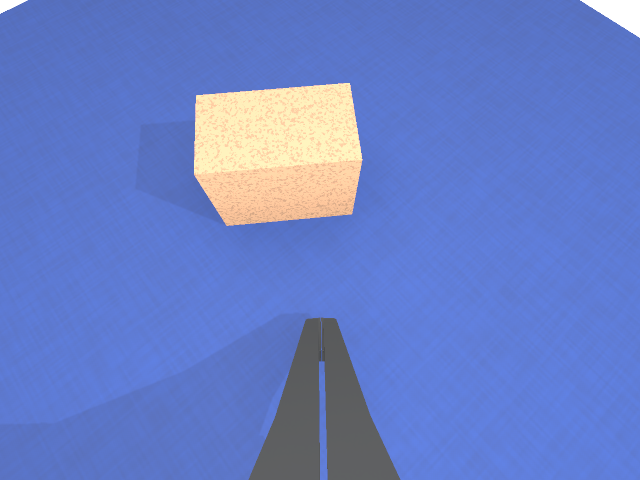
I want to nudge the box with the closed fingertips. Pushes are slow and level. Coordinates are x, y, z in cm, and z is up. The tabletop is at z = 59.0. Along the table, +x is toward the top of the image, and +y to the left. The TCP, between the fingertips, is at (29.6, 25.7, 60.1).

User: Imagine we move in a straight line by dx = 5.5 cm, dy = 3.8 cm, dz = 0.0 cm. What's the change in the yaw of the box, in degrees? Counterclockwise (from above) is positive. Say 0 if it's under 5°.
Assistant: -14
